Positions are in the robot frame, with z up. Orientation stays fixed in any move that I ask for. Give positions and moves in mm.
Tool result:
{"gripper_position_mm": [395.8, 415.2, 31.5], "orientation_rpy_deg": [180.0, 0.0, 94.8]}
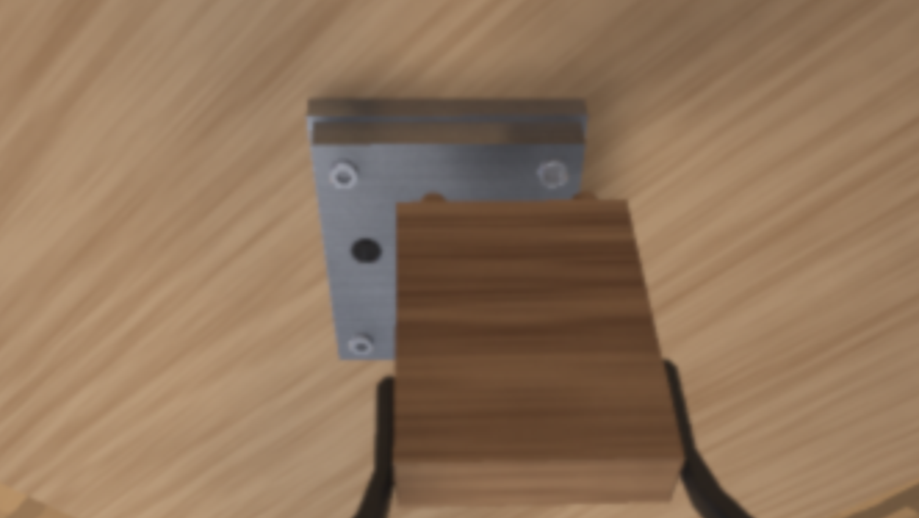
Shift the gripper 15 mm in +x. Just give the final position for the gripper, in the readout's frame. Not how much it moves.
[410.8, 415.2, 31.5]
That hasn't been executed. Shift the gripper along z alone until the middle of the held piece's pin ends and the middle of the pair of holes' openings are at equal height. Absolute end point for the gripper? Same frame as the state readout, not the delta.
[395.8, 415.2, 20.3]
